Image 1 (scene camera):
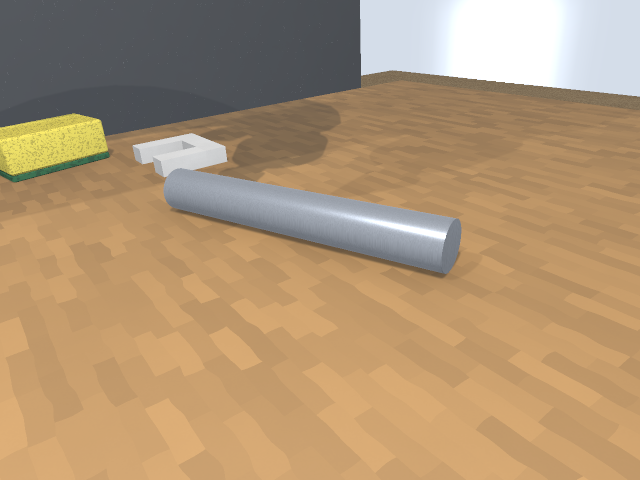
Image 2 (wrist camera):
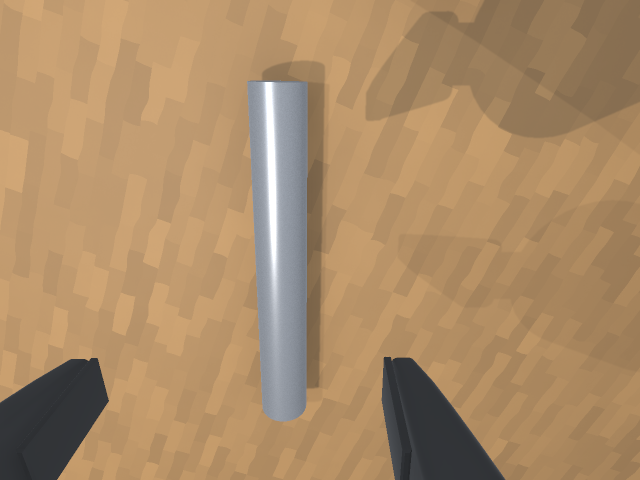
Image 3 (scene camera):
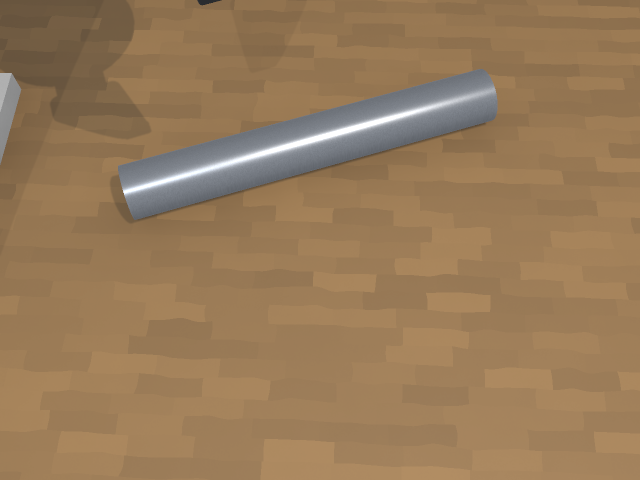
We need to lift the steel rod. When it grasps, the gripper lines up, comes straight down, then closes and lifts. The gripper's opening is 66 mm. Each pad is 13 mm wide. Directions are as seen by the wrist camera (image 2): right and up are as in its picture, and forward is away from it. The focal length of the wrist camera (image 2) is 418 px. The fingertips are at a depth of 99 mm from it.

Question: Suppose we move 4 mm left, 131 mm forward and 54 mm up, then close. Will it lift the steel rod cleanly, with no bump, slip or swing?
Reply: No.

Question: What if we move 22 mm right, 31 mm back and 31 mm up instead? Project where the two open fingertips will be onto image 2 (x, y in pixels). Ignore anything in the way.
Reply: (139, 254) and (544, 250)

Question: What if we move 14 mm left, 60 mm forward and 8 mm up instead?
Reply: (148, 306) and (321, 305)

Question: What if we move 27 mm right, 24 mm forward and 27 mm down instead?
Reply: (238, 443) and (463, 443)

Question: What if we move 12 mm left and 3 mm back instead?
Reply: (45, 383) and (330, 382)

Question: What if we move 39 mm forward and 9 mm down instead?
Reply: (164, 368) and (364, 367)

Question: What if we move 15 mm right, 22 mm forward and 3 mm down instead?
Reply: (194, 366) and (424, 365)
